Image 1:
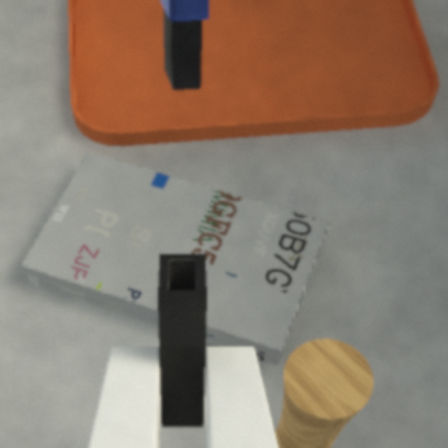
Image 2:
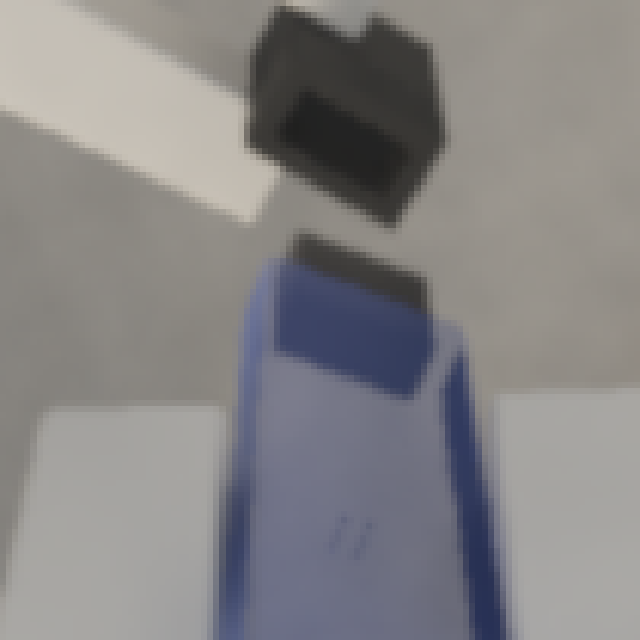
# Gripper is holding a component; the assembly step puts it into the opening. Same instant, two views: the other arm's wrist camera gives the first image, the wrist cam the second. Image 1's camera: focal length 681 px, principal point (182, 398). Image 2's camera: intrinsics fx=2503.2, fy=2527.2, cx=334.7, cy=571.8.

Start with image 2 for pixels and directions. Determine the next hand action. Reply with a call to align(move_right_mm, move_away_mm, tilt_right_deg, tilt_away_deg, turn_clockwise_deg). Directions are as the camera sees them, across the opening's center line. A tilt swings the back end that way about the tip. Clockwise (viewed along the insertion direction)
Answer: align(0.0, 0.0, 0, 0, 8)
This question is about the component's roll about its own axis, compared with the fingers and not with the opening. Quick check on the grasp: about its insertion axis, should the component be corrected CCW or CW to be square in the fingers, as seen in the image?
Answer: CCW
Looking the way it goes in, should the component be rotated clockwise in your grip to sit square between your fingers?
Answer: No
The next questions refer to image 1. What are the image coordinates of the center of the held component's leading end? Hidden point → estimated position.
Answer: (182, 79)
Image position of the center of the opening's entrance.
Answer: (182, 274)
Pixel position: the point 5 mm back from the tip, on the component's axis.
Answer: (182, 34)
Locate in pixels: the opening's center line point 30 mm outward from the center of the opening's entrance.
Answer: (182, 58)
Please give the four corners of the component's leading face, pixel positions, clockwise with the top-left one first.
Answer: (164, 70), (190, 68), (200, 89), (172, 90)
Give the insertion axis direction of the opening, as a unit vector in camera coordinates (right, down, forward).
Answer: [0.00, 0.74, 0.67]
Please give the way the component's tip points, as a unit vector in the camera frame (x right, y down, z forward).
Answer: [0.00, 0.74, 0.67]
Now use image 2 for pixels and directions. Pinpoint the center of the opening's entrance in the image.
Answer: (345, 144)
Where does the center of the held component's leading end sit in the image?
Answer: (352, 279)
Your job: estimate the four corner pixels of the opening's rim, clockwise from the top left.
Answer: (304, 86), (416, 150), (385, 201), (274, 138)
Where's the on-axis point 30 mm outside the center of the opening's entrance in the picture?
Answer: (351, 294)
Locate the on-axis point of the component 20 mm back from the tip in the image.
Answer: (357, 413)
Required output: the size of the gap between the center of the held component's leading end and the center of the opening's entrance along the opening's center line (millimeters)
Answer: 27.6
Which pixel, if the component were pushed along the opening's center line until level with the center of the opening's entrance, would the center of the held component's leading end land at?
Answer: (346, 144)
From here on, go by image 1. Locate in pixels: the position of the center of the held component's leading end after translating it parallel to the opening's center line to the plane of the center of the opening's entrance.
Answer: (182, 274)
